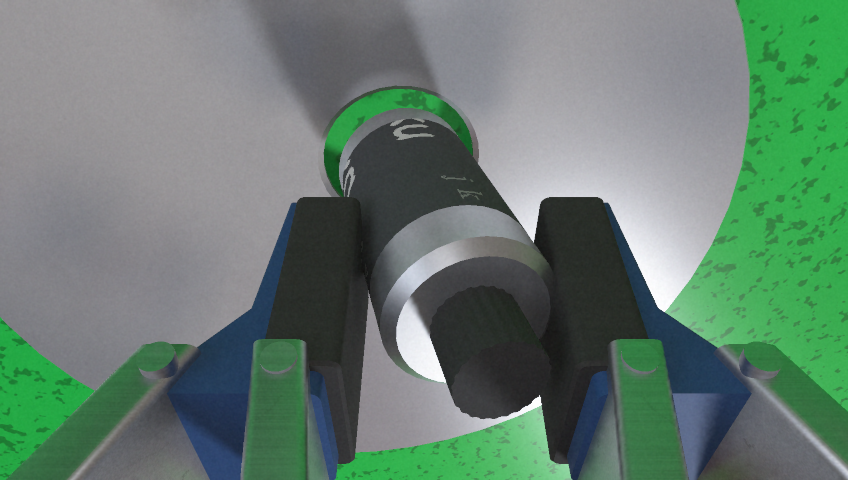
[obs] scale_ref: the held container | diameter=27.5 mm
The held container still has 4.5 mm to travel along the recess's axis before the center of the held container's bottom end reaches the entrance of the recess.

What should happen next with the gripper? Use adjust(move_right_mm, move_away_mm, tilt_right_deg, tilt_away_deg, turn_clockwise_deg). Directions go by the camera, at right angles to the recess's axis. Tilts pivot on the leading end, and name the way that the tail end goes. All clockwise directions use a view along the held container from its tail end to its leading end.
adjust(-0.1, 1.8, -8, 5, 0)
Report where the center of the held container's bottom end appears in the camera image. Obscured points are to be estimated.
(400, 164)
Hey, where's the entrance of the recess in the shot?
(399, 161)
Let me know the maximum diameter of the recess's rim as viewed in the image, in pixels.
150 px
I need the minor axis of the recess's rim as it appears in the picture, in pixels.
129 px
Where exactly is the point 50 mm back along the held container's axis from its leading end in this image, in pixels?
(465, 302)
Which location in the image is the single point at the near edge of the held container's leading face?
(392, 114)
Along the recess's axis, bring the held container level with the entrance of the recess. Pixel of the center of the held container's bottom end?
(399, 154)
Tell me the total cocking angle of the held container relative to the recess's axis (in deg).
9.0°
